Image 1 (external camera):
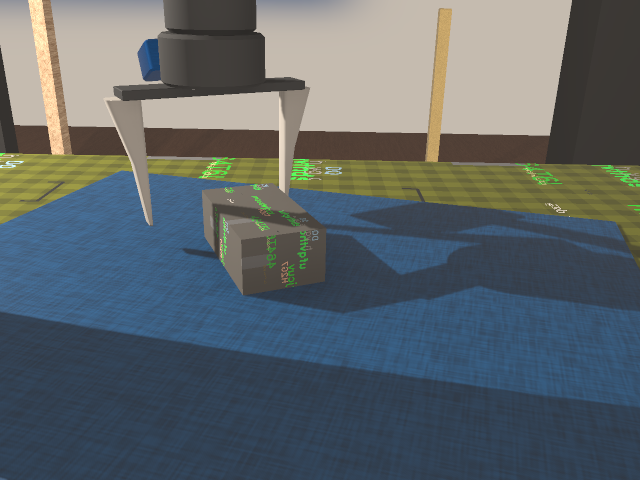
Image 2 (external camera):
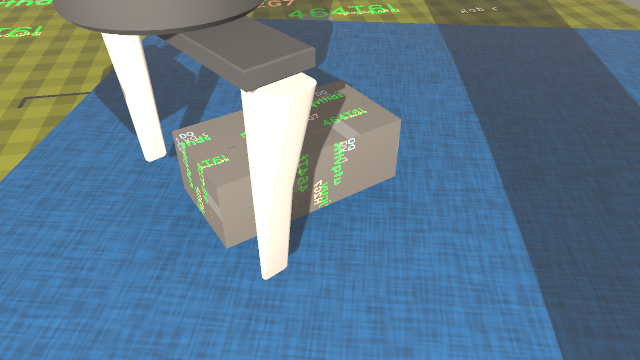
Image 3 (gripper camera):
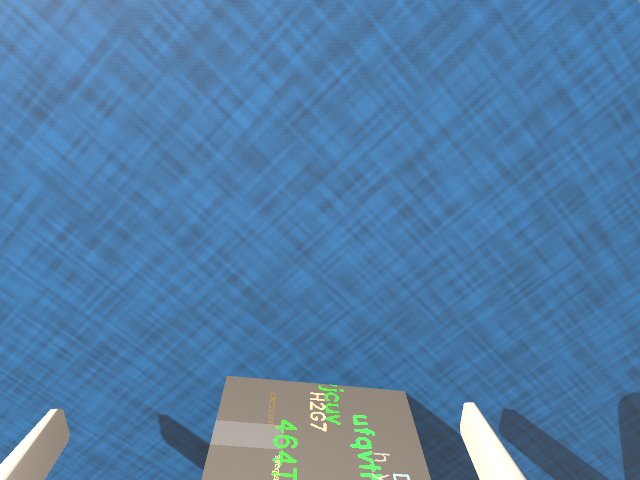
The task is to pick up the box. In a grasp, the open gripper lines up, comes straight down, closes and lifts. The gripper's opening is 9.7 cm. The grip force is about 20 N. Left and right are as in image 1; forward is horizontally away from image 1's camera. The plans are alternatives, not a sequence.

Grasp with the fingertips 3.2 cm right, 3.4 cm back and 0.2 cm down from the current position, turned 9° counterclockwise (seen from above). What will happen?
It's held firmly, and lifts cleanly.

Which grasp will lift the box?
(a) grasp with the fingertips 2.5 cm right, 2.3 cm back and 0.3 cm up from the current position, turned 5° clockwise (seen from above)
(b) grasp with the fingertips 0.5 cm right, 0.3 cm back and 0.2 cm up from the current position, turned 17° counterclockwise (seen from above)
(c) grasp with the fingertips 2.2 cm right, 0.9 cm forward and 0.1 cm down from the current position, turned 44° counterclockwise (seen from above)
(a)

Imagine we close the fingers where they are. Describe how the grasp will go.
It slips out as the fingers close.

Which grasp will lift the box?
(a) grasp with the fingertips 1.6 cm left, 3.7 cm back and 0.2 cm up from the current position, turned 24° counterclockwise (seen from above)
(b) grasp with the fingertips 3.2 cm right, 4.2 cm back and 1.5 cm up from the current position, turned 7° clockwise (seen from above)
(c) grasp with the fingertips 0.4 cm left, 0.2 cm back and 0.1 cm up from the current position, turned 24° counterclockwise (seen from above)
(b)

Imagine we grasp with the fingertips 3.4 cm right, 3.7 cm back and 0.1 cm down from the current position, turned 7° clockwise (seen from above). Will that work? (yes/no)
yes

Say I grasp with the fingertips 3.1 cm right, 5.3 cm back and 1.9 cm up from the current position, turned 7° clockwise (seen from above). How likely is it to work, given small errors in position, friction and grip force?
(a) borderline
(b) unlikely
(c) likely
a
